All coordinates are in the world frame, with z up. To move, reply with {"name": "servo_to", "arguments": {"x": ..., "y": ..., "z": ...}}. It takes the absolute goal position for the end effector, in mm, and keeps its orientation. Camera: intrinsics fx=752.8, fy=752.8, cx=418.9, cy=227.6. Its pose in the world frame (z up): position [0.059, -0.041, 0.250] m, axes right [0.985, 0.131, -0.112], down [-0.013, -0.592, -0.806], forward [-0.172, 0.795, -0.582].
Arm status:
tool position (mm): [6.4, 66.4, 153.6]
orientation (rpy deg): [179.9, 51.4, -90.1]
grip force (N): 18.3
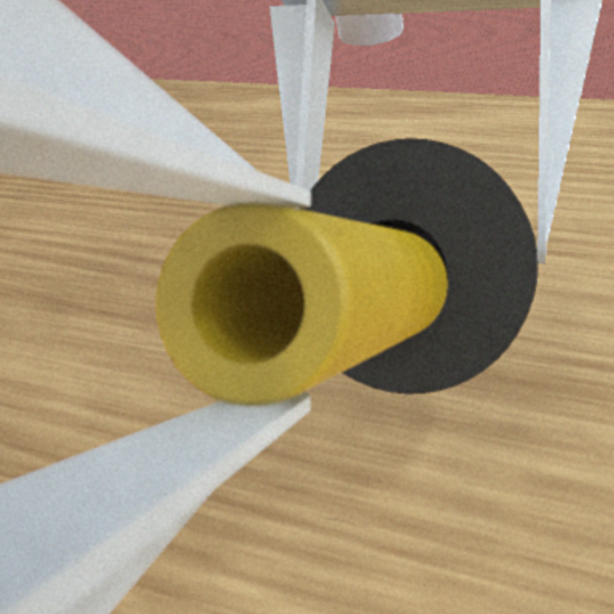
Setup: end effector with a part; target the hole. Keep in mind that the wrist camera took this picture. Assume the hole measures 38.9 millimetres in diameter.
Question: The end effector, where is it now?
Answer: [6.4, 66.4, 153.6]
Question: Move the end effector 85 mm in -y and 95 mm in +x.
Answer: {"name": "servo_to", "arguments": {"x": 101.4, "y": -18.6, "z": 153.6}}
